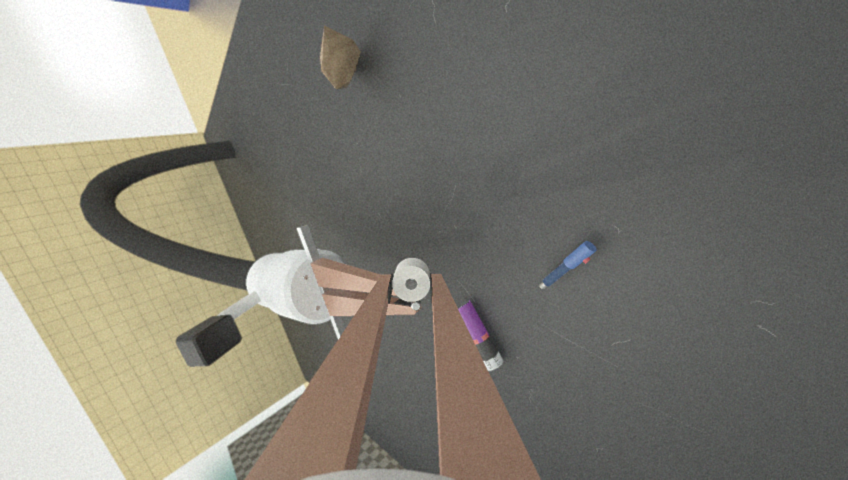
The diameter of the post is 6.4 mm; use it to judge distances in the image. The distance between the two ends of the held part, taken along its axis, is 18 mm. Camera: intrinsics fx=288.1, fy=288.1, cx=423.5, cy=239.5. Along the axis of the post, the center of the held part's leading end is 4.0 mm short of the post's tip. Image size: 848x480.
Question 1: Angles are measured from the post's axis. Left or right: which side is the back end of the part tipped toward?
Left
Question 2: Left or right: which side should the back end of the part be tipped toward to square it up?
Right
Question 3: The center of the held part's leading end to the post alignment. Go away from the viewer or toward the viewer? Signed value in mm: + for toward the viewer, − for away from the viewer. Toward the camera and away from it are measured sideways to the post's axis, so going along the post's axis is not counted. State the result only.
-25.7
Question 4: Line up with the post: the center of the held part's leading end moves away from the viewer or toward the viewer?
Away
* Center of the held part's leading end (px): [412, 274]
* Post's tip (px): [416, 306]
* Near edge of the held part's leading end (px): [409, 257]
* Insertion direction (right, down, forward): [-0.11, -0.23, 0.97]
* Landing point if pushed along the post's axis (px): [412, 272]
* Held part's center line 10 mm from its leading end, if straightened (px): [413, 279]
